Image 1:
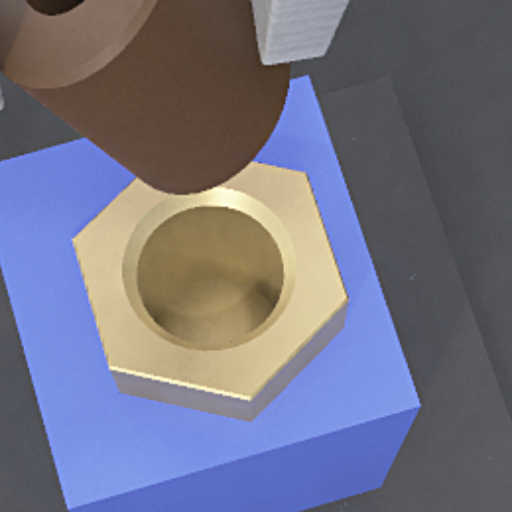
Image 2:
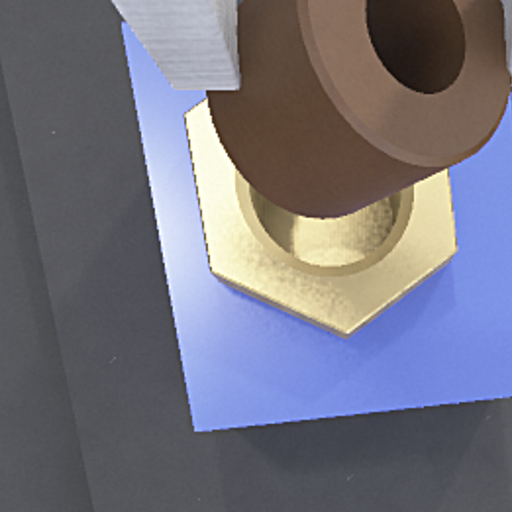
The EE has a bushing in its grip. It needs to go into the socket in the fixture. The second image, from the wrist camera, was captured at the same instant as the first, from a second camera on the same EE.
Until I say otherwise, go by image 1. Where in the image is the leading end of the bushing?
(199, 93)

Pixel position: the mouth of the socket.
(209, 268)

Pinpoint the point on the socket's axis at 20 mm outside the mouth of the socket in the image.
(200, 196)

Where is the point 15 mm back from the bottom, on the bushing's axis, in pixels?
(127, 18)

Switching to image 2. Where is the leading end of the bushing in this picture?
(307, 111)

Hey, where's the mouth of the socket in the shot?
(325, 184)

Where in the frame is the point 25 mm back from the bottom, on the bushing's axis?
(416, 30)

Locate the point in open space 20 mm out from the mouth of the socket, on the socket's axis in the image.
(323, 147)

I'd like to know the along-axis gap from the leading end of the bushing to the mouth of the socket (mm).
39 mm

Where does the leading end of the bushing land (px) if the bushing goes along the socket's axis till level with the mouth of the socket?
(316, 192)

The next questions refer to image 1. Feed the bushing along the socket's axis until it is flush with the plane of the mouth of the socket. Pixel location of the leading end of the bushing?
(217, 259)

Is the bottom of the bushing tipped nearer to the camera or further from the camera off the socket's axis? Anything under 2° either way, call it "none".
Further

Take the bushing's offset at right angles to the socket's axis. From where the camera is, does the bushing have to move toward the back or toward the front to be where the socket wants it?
front

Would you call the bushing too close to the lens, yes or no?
No

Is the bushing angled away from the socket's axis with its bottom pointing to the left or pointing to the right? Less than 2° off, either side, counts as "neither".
Right

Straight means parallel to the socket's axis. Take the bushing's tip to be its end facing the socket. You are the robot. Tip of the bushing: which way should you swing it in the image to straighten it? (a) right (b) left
b

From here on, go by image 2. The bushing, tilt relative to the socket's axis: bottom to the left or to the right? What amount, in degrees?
Left, 26°

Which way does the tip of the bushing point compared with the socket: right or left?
Left
